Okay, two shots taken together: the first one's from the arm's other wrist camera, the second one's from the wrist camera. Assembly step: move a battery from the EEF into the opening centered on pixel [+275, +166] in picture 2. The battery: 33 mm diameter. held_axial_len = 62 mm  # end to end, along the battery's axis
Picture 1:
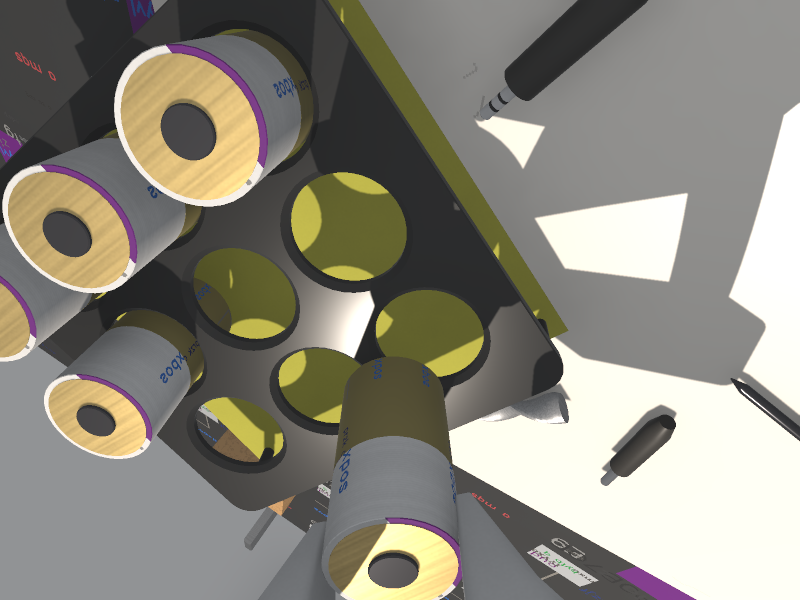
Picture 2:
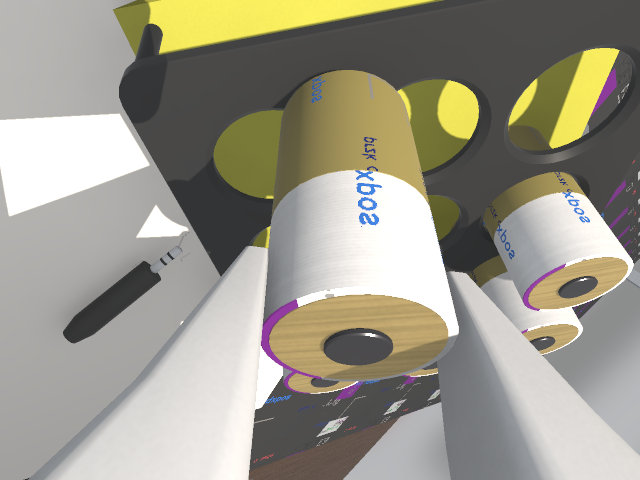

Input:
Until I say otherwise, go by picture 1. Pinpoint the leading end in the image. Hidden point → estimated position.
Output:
(393, 397)

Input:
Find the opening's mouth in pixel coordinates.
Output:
(428, 341)

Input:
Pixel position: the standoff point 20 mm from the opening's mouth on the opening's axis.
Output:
(423, 381)

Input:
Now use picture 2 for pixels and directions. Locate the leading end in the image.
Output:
(344, 129)

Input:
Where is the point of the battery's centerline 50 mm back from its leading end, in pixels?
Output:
(354, 289)

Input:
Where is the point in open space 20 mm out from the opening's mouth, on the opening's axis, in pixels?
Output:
(279, 218)

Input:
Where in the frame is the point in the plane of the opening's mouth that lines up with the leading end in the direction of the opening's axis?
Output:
(342, 121)

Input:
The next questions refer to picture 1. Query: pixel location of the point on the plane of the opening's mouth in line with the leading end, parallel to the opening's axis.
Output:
(395, 390)

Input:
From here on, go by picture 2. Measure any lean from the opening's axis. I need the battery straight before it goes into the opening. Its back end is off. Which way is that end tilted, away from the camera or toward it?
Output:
Toward the camera.

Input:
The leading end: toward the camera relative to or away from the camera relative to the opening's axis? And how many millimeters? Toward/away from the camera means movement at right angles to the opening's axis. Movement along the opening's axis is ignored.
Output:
toward, 11.4 mm

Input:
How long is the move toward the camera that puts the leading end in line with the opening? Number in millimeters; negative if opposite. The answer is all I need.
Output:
-11.4

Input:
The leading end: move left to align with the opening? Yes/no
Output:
yes

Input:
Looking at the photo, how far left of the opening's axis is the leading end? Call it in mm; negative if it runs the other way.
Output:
-20.3

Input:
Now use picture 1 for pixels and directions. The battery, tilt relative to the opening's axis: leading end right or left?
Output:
left

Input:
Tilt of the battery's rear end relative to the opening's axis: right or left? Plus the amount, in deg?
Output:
right, 7.0 degrees
